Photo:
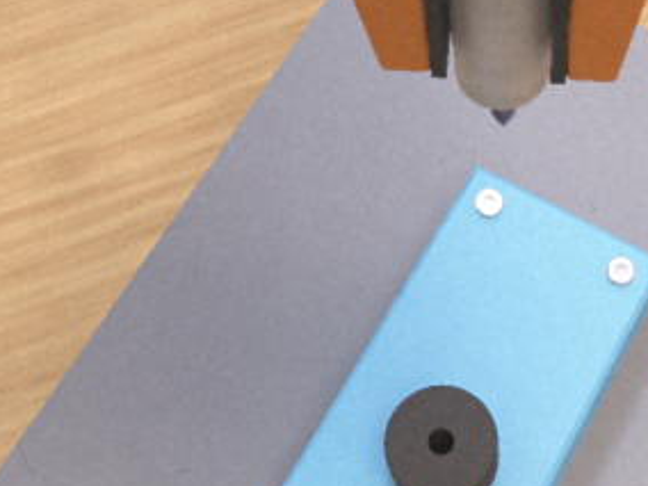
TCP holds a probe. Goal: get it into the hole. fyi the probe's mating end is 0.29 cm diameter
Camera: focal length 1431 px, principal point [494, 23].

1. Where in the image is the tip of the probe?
[503, 125]

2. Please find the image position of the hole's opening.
[440, 441]

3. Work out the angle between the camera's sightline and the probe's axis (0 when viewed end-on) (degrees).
24°

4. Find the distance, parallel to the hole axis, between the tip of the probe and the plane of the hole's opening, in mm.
Unclear when looking along the axis: about 40 to 63 mm. A look from the side would help.

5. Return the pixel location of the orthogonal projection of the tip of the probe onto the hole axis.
[417, 329]

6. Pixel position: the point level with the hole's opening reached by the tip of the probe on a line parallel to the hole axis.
[506, 278]

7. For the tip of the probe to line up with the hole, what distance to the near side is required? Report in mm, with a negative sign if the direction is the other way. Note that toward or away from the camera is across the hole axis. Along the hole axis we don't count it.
+23.5

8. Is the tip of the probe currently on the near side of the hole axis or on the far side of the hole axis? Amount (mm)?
far side, 23.5 mm

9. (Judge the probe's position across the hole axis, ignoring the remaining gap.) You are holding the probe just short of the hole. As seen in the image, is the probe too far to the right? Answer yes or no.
Yes

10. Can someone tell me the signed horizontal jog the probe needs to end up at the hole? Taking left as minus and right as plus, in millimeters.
-11.9 mm
